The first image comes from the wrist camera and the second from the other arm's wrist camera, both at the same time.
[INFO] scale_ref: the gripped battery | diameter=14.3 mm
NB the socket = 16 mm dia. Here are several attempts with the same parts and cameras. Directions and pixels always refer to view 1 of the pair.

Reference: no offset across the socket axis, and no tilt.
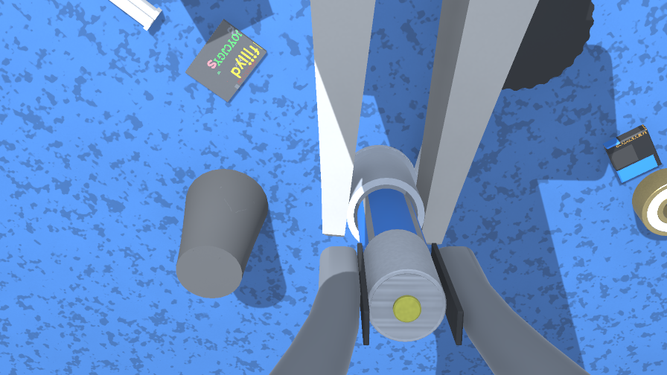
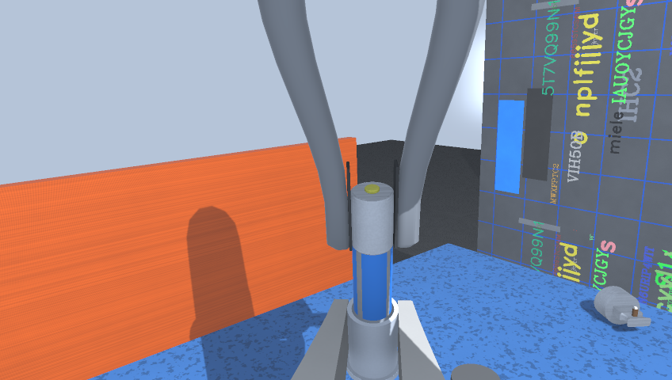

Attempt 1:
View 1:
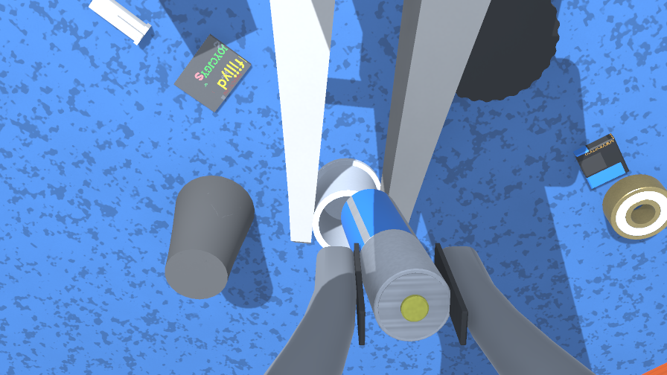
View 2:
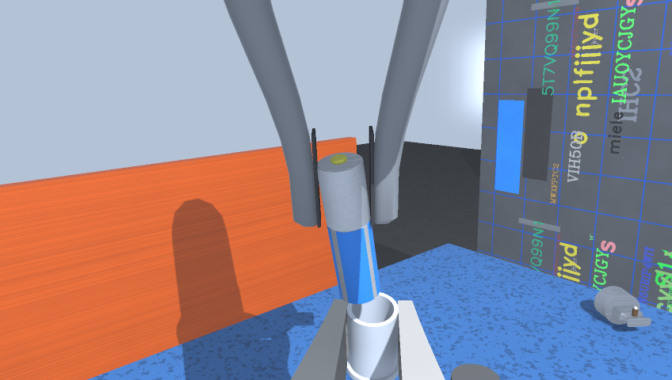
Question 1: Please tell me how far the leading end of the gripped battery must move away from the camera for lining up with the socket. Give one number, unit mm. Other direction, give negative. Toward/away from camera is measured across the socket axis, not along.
+7

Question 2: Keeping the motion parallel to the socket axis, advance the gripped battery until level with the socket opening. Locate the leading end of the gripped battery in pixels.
(366, 198)

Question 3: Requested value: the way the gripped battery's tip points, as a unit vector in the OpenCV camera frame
[-0.11, -0.28, 0.95]

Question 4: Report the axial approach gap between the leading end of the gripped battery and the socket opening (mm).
15 mm

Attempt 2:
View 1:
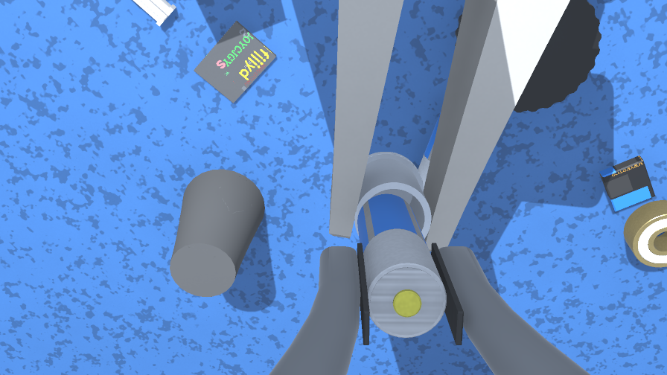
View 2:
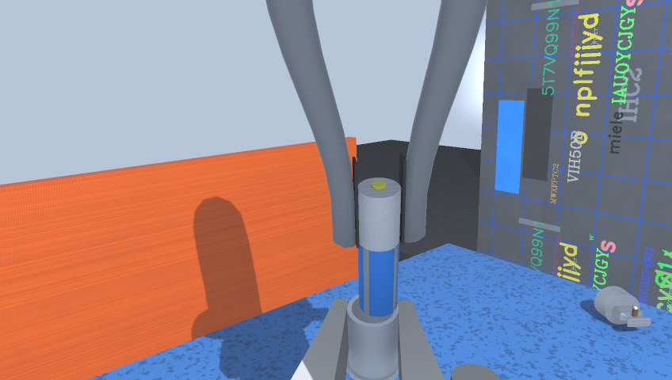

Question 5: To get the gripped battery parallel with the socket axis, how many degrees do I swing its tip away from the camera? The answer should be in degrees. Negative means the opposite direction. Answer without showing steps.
-1

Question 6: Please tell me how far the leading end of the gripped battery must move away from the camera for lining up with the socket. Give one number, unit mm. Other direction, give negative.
+1

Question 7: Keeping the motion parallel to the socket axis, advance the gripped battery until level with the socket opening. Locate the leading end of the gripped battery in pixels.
(385, 218)

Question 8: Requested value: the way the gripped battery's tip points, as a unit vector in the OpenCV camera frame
[0.00, -0.24, 0.97]

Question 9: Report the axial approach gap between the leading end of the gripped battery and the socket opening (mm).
2 mm

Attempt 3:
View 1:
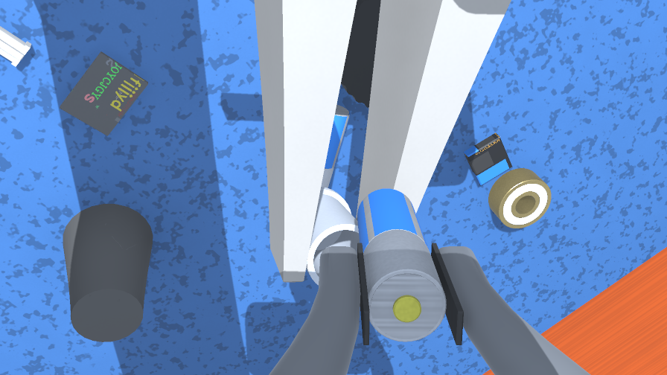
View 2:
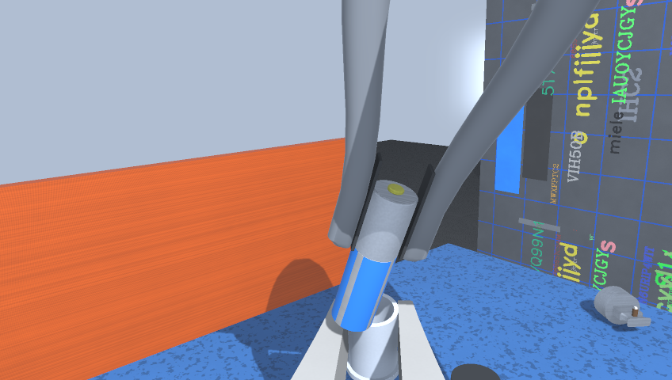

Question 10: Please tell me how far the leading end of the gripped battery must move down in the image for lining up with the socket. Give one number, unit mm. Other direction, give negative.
+15

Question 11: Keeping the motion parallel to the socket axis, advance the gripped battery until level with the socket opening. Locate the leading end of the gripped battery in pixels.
(372, 203)

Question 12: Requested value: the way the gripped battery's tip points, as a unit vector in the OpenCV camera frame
[0.00, -0.29, 0.96]

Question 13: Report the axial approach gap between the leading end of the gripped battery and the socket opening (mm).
10 mm

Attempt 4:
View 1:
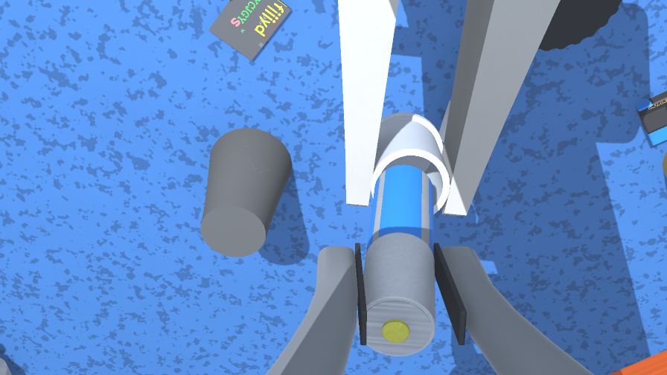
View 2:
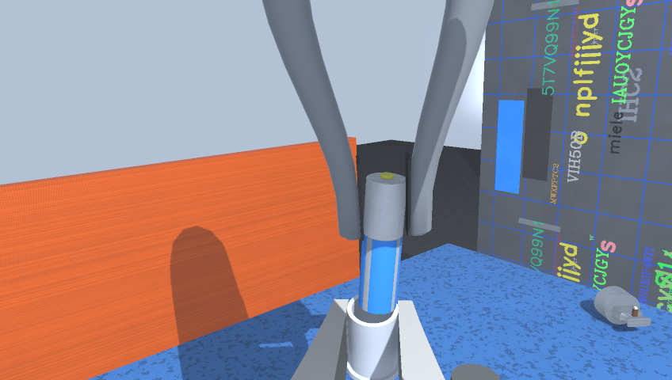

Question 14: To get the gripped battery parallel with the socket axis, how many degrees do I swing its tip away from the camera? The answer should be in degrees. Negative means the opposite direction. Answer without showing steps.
+8

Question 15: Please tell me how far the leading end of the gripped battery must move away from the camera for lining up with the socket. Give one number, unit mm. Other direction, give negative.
0

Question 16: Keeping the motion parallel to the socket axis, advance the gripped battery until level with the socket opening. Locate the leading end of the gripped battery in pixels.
(403, 187)

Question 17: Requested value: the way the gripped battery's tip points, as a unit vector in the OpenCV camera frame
[0.12, -0.50, 0.86]

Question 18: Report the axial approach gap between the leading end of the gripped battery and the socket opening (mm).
1 mm

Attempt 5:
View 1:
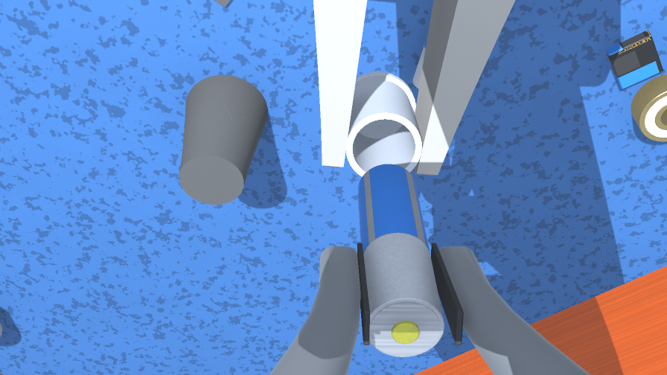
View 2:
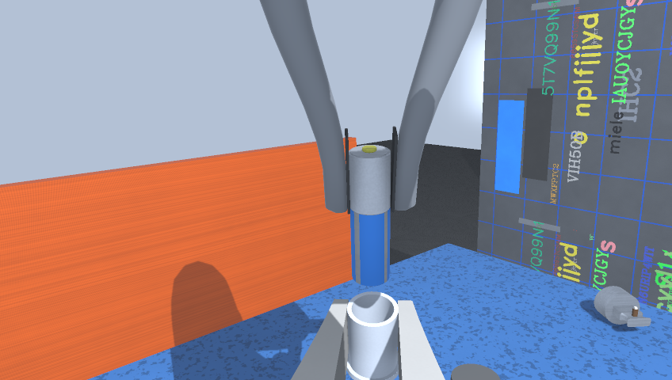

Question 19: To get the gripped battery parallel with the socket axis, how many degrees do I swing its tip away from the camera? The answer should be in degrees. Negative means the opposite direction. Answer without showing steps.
+4

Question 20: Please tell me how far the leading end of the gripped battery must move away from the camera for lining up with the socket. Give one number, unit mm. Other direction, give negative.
-6

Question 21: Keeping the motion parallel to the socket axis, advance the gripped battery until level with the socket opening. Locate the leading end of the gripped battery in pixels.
(384, 170)

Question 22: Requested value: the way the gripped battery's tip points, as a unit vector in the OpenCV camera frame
[0.00, -0.51, 0.86]

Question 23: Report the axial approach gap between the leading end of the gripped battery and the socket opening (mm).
10 mm
